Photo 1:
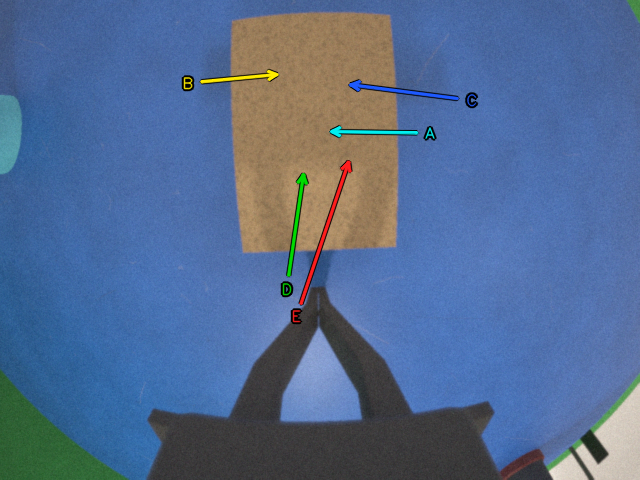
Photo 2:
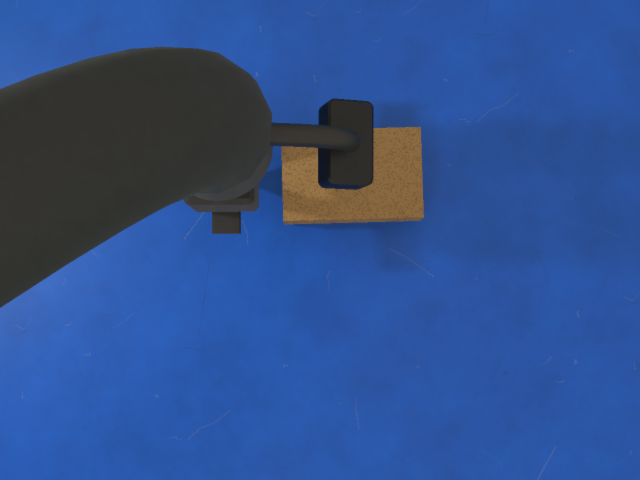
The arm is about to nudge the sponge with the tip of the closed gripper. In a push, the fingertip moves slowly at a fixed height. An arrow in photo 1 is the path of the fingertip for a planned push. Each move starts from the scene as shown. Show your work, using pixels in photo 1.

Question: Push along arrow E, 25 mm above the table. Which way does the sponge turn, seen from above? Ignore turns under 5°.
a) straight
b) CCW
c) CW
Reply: Center of mass: (314, 129)
Path: (301, 303) to (348, 162)
Looking along the push, its line passes 19 mm right of the center of mass.
Pushing on the right turns it counterclockwise.
Answer: b

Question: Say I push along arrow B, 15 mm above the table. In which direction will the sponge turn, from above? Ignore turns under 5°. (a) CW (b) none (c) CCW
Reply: Center of mass: (314, 129)
Path: (201, 81) to (276, 74)
Looking along the push, its line passes 28 mm left of the center of mass.
Pushing on the left turns it clockwise.
Answer: a
